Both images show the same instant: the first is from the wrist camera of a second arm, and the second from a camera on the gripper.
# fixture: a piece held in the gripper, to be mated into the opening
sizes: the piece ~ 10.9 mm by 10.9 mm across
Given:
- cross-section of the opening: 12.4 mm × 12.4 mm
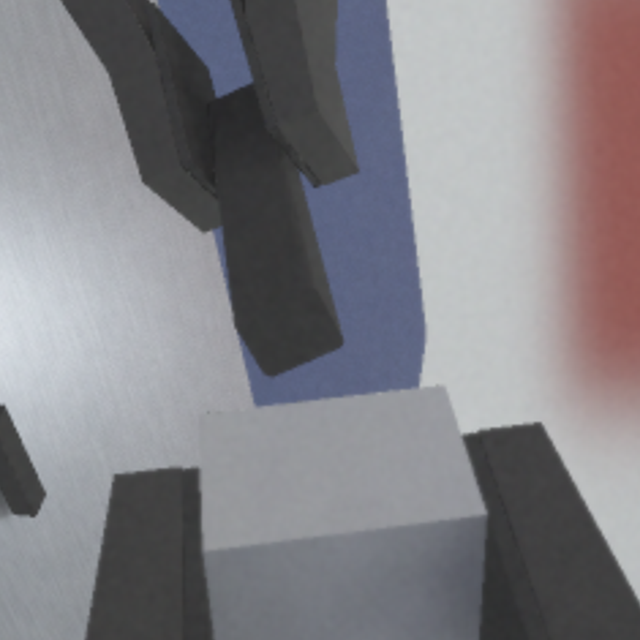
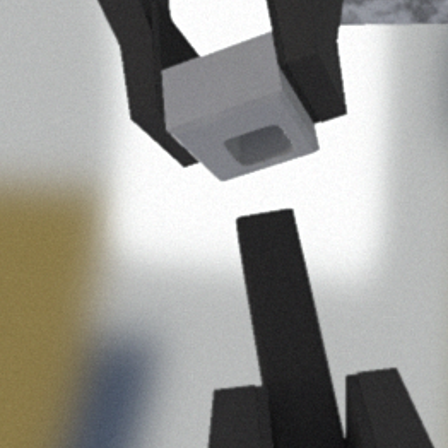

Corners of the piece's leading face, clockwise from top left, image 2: [234, 216], [294, 206], [292, 230], [237, 240]
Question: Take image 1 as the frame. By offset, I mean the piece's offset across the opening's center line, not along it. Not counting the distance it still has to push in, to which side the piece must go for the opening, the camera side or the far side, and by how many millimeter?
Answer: To the far side, 4 mm.
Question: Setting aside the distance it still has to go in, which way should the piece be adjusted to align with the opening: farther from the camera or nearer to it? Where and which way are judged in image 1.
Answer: Farther
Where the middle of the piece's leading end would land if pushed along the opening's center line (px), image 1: [309, 465]
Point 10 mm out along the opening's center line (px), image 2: [266, 188]
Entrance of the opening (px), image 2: [259, 146]
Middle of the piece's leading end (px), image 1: [289, 332]
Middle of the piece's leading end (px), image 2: [264, 224]
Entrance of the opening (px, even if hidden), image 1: [309, 494]
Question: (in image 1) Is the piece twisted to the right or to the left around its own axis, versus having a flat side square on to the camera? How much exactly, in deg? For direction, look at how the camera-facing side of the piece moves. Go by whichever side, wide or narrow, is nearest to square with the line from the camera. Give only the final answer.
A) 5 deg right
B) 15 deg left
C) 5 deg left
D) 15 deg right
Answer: B
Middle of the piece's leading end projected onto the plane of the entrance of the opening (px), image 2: [251, 137]
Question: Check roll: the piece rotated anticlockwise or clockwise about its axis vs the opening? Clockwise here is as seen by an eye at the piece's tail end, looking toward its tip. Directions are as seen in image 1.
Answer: Clockwise
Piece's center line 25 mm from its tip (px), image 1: [266, 213]
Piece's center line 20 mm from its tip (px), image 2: [285, 329]
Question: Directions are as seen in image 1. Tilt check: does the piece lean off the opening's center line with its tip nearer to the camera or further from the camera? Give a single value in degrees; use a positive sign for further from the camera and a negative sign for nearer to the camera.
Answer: -1
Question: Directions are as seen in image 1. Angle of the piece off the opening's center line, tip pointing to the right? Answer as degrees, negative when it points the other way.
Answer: 2
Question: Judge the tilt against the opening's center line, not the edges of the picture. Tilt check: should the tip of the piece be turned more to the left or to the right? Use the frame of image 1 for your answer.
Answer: left
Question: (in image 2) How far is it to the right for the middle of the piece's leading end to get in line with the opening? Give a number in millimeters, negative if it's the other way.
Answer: 1
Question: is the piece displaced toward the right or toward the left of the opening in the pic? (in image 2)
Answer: toward the left
